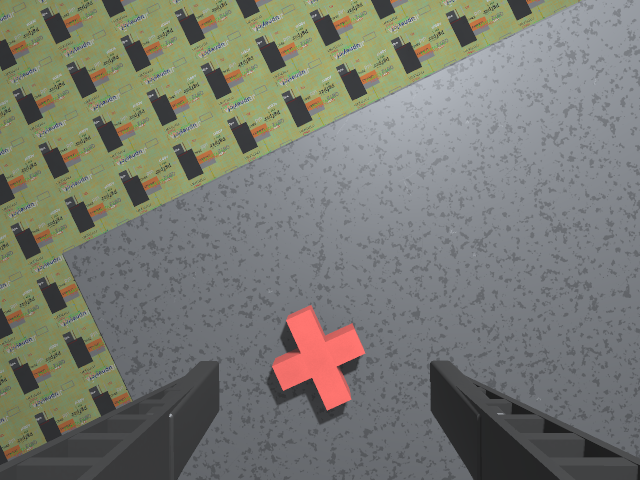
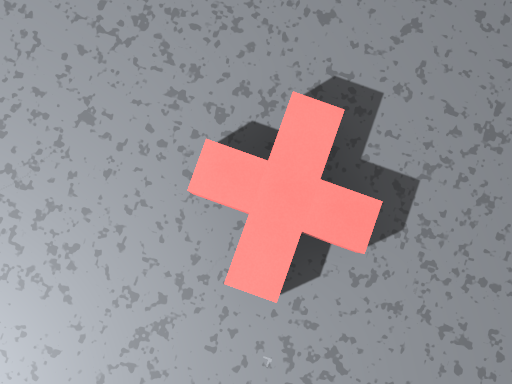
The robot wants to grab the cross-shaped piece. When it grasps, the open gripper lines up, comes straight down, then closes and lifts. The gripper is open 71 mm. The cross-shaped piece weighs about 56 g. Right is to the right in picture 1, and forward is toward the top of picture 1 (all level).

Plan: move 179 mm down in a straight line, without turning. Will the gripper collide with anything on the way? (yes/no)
no
